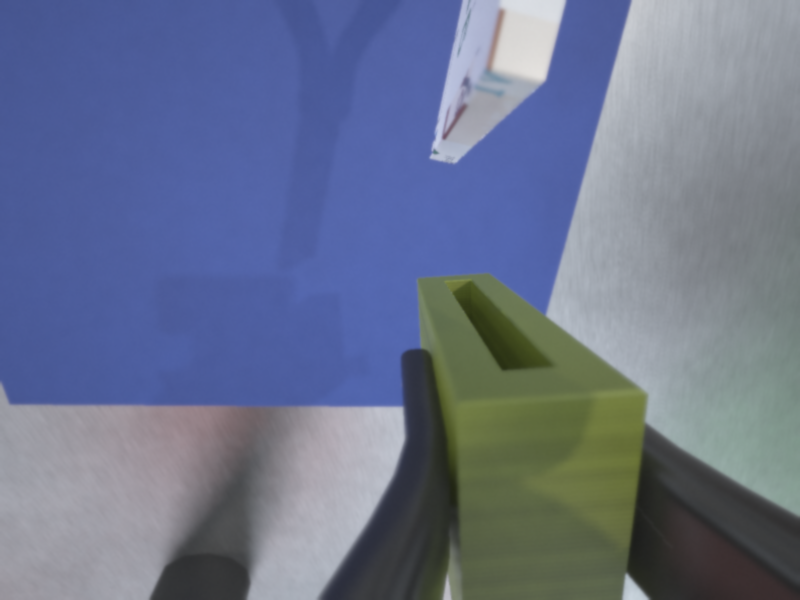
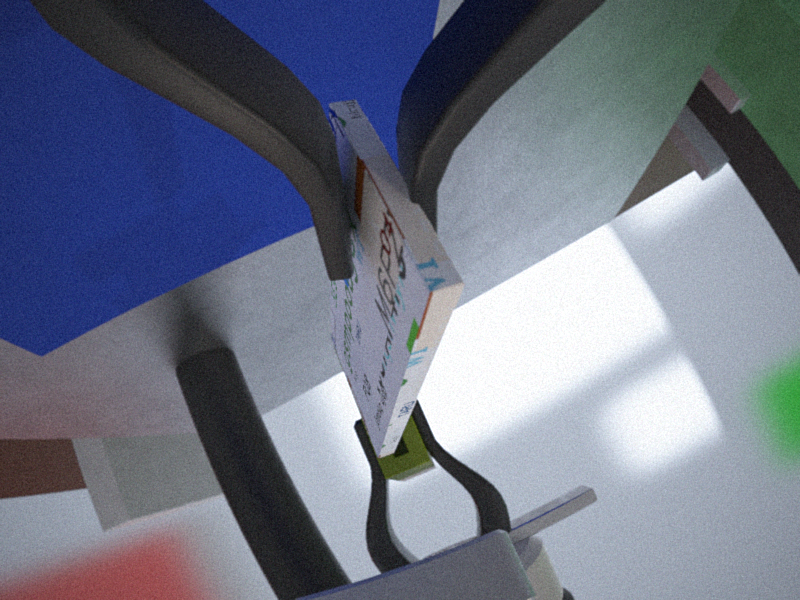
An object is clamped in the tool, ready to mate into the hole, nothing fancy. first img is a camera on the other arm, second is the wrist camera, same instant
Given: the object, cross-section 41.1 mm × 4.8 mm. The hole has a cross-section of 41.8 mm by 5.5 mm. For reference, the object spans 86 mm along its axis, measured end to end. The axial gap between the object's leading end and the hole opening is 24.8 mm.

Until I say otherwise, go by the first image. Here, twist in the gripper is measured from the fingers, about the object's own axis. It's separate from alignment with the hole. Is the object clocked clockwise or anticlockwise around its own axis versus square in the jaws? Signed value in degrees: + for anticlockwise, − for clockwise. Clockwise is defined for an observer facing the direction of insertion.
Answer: 15

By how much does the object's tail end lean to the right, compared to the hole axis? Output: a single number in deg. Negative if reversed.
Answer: 14

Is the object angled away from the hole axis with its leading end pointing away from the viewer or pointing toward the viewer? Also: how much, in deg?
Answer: toward, 7 degrees

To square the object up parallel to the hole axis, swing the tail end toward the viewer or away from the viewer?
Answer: toward

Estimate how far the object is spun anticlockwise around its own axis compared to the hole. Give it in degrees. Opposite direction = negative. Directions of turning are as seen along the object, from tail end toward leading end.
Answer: 0

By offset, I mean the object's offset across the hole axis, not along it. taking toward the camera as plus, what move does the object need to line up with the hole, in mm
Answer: -2.2 mm
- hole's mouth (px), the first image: (480, 308)
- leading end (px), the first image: (463, 136)
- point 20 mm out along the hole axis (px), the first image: (479, 173)
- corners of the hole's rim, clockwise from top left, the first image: (444, 281), (470, 279), (556, 366), (502, 370)
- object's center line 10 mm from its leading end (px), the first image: (481, 55)
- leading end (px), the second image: (360, 393)
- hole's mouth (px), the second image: (379, 401)
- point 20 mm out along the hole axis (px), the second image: (369, 389)
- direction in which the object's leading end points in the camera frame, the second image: [-0.12, 0.53, 0.84]
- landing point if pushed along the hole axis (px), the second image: (374, 408)
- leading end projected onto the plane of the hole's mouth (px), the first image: (466, 312)

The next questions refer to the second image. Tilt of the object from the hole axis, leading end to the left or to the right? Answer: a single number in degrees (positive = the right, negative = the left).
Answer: -13

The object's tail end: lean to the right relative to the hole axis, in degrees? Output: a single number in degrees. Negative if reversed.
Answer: 13

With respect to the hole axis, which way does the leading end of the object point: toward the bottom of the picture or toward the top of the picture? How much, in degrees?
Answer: down, 9 degrees
